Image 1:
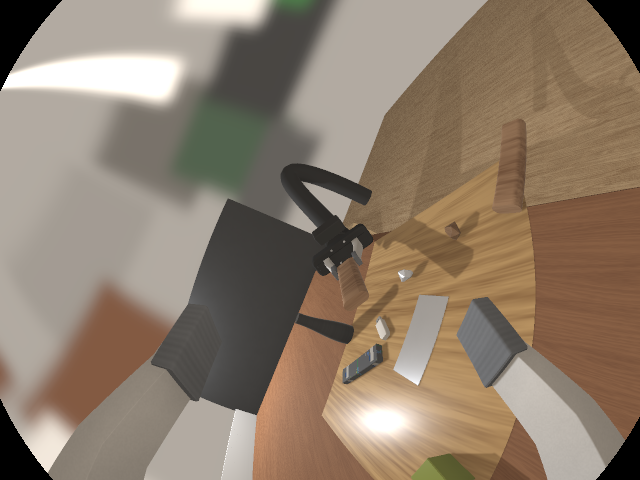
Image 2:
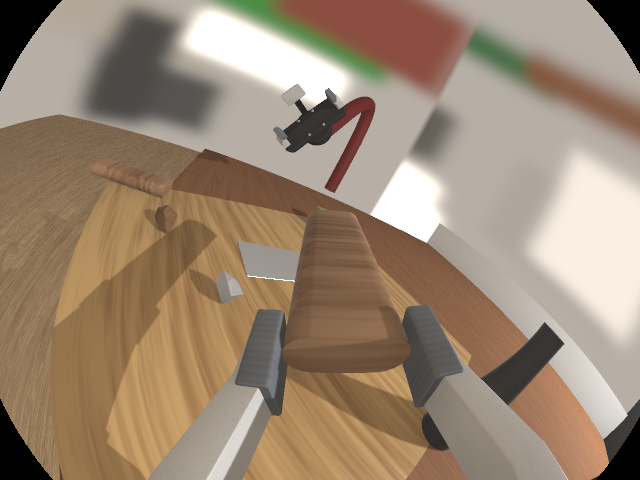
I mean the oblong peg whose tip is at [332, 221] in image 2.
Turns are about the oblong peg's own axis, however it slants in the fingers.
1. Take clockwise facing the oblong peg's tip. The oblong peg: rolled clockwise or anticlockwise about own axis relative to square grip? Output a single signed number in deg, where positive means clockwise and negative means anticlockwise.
-4.5
